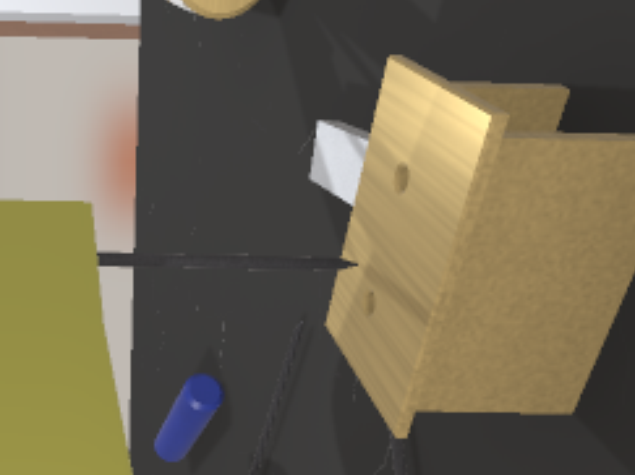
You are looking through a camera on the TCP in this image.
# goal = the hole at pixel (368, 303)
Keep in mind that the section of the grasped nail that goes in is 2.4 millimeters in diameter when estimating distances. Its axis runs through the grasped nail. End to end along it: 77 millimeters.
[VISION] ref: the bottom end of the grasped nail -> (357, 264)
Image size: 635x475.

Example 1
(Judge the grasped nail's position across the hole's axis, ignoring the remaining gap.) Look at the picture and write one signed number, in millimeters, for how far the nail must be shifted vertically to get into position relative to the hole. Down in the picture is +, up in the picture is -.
+6 mm

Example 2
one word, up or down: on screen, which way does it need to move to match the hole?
down

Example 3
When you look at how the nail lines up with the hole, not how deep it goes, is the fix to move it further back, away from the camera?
No
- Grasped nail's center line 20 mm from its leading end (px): (237, 262)

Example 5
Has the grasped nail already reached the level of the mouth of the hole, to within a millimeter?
Yes
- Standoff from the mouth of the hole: 0 mm
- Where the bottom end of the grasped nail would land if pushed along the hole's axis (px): (358, 264)
